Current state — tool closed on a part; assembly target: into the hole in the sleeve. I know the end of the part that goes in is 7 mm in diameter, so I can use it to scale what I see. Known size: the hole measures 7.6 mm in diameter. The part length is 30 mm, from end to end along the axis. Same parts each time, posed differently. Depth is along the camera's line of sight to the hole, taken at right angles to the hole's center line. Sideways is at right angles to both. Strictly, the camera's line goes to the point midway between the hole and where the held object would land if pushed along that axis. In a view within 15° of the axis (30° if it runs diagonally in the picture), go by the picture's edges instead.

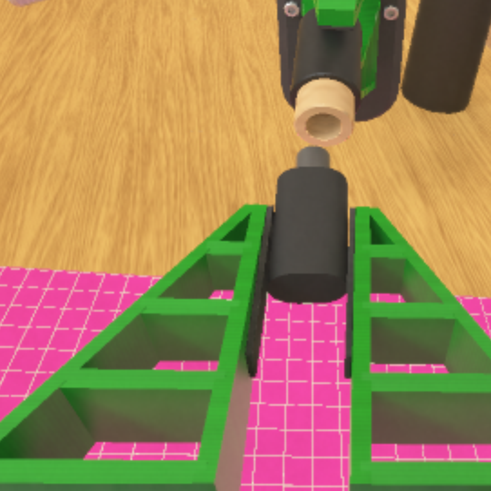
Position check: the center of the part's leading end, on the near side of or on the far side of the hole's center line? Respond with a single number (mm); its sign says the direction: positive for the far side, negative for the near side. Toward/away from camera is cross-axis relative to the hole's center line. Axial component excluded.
3.8
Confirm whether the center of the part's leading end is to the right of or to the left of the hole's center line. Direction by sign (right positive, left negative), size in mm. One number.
-1.7

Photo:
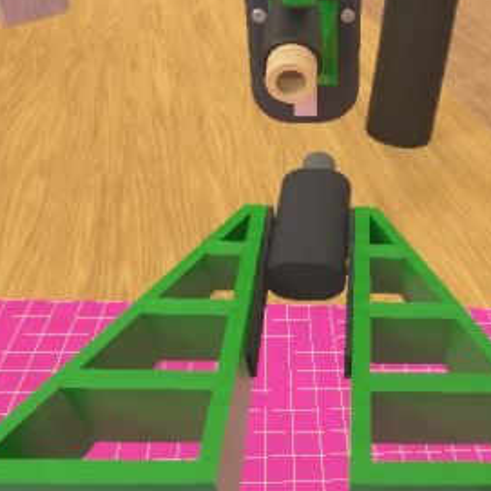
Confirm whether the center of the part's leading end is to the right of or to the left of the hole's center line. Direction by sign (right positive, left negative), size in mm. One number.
6.5

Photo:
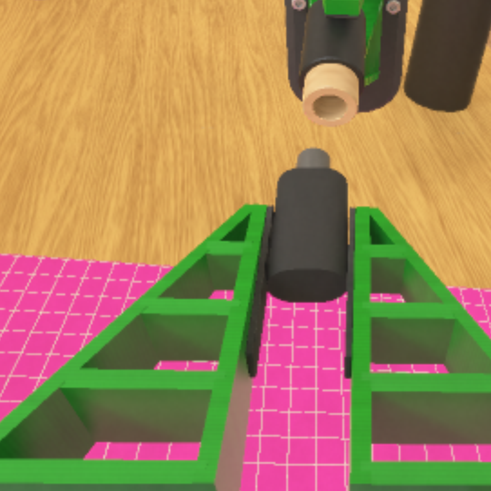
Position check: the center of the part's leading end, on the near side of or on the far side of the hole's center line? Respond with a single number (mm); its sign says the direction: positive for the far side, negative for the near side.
1.2
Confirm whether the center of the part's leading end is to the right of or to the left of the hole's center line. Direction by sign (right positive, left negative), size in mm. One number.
-2.6

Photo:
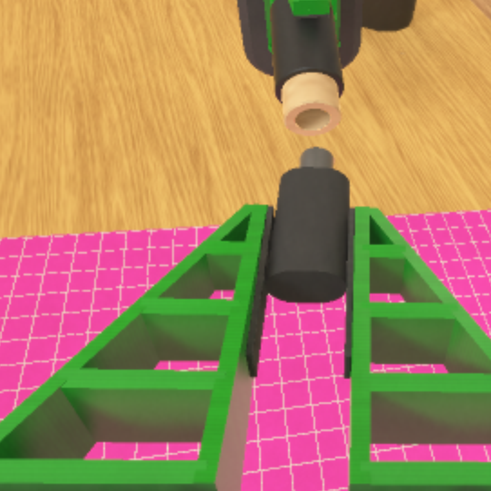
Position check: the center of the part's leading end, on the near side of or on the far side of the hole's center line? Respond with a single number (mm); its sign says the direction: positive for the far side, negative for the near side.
0.1
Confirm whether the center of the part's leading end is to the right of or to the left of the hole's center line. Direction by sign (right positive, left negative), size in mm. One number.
0.0

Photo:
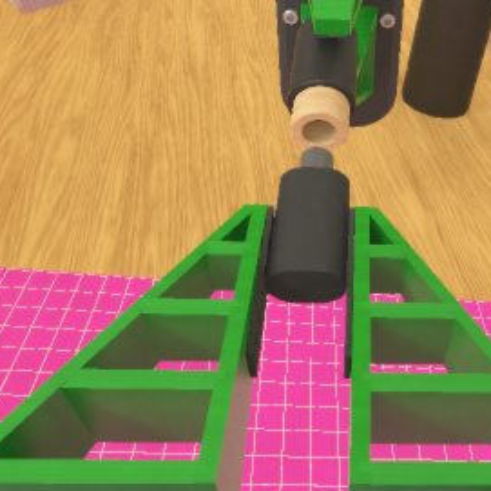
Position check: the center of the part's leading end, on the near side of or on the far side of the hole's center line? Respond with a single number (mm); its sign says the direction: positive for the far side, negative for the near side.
0.0
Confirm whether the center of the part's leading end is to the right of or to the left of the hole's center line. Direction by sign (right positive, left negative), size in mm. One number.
0.0

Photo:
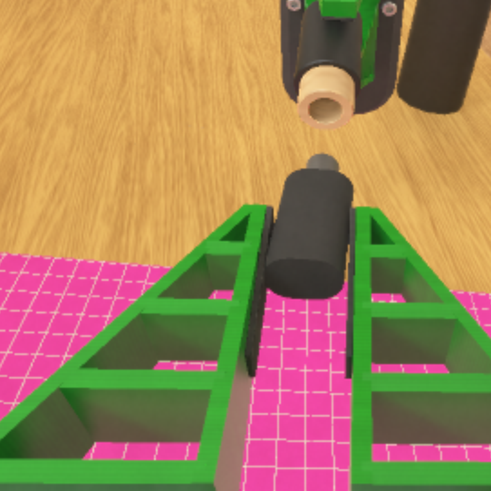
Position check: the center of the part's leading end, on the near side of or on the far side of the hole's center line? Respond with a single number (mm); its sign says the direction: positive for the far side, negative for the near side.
3.3
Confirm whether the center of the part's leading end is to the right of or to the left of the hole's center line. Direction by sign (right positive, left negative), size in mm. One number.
0.4

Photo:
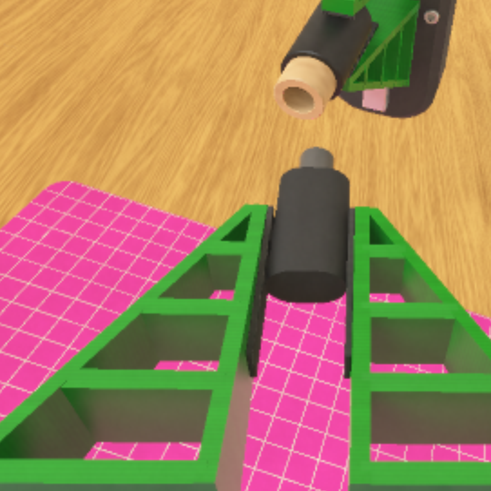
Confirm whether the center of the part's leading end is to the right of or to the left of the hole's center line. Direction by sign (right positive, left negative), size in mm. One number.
9.4

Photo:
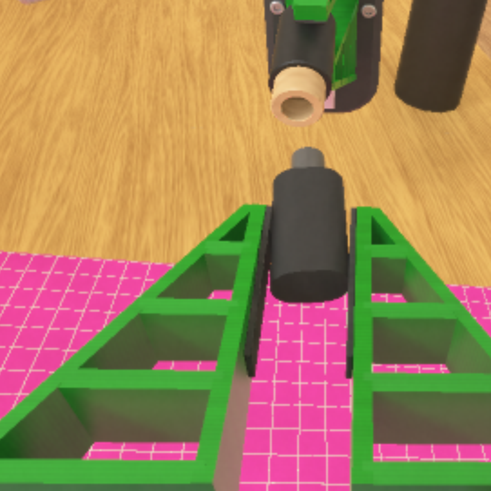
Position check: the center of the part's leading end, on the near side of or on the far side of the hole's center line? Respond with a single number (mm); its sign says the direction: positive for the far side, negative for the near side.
-5.6
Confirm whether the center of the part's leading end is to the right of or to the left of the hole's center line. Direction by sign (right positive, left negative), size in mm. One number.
3.5
